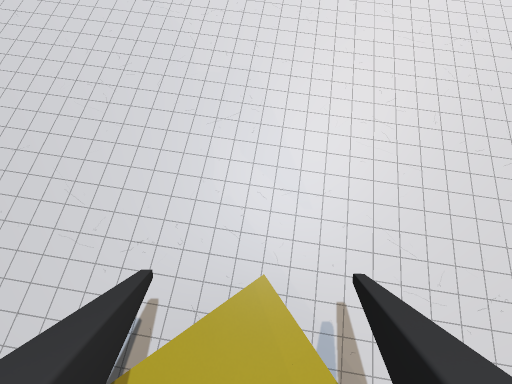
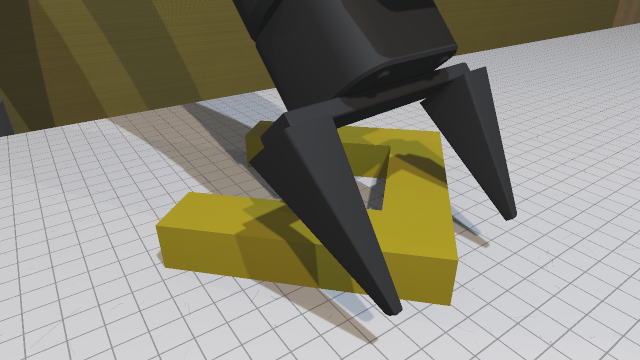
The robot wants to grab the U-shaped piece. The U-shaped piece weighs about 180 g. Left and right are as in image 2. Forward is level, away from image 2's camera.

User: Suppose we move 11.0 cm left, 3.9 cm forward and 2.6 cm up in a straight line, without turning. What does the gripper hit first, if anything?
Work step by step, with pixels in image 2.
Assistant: Path of the gripper's tip: (462, 258) to (182, 153)
Height above the table: 2.0 cm to 4.6 cm
Nothing is in the way.
Answer: Nothing
